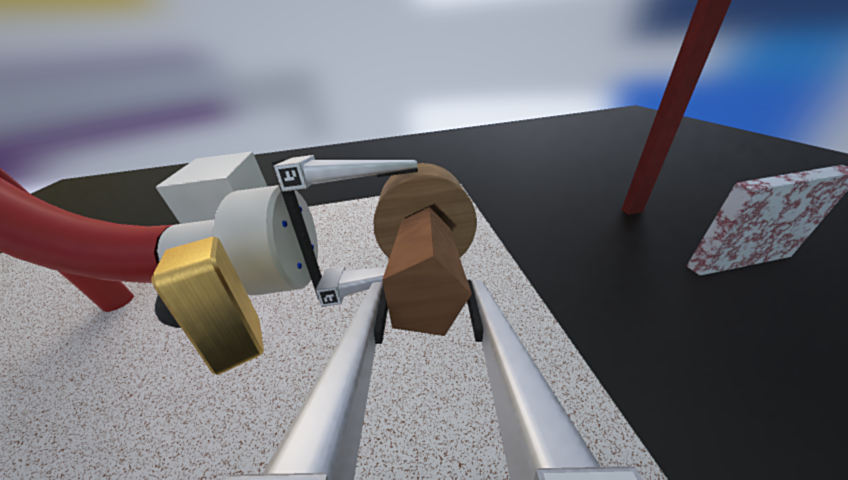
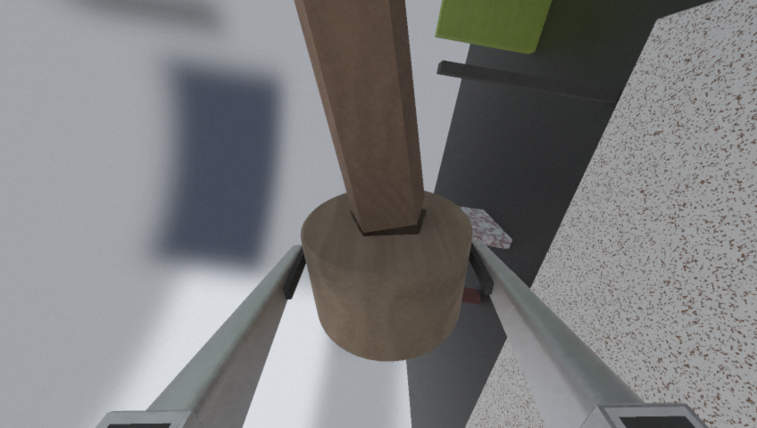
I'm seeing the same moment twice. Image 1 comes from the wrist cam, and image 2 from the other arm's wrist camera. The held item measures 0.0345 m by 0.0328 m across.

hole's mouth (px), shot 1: x=429, y=229
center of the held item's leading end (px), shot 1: x=424, y=231
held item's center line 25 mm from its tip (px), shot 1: x=424, y=242
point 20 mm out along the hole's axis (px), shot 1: x=431, y=241
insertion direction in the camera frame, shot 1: [-0.06, -0.42, 0.91]
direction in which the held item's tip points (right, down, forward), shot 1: [-0.01, -0.29, 0.96]
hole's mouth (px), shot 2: x=389, y=215
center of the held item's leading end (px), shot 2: x=388, y=210
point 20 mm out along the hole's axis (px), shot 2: x=388, y=174
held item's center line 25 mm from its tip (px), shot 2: x=378, y=156
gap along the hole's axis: 4.6 mm
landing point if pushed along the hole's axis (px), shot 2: x=388, y=219
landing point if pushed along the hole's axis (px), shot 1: x=424, y=229

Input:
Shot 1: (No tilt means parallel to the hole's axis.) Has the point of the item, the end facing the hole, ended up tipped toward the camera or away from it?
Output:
Away from it

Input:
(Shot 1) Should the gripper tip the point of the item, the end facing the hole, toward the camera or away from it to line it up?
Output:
Toward the camera

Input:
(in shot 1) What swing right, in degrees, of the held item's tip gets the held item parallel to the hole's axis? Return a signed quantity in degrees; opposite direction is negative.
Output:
-2

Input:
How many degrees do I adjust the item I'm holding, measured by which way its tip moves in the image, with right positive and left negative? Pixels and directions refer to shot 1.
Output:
-2°

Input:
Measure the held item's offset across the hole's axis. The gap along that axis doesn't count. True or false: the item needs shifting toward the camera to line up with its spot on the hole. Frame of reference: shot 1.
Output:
False

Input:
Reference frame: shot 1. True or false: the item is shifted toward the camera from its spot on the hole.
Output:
True

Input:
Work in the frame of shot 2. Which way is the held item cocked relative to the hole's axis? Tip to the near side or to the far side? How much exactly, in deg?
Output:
2° to the far side

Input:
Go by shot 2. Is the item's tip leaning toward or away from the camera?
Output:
It's leaning away from the camera.
